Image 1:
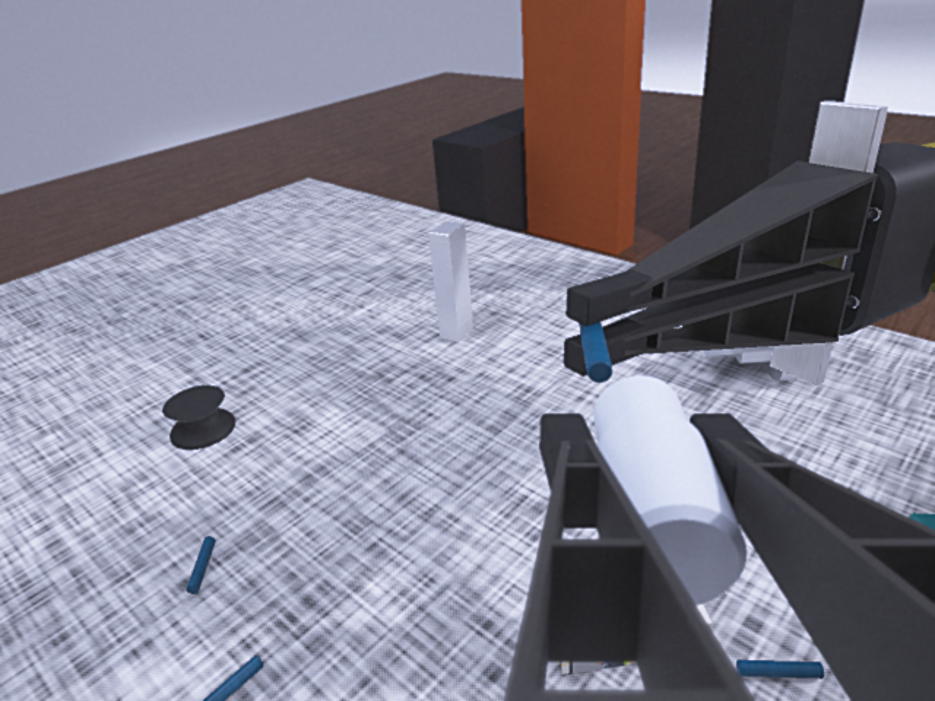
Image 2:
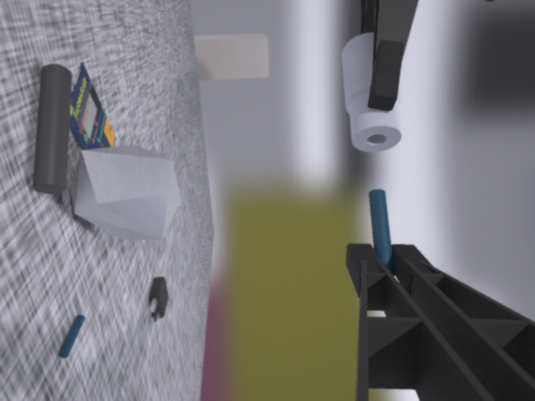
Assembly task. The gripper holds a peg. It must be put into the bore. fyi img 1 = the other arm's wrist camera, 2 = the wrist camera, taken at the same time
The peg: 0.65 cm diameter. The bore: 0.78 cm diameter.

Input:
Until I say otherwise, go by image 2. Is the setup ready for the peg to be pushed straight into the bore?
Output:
No. Move the peg 2 mm right and 6 mm to the near side. Then push it straight in.
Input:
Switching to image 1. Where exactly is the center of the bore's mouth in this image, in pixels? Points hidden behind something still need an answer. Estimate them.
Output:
[636, 413]
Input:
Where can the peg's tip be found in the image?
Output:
[600, 372]
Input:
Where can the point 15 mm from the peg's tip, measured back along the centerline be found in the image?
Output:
[594, 347]
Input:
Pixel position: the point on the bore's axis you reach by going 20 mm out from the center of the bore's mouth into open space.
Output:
[625, 372]
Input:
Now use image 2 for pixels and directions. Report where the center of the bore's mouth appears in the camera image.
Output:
[376, 139]
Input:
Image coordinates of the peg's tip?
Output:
[376, 192]
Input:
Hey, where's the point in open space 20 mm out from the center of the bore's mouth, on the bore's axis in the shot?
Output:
[381, 183]
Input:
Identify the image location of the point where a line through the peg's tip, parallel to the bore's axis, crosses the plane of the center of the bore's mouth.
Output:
[372, 148]
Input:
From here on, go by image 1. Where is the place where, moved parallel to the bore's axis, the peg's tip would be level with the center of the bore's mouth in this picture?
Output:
[608, 414]
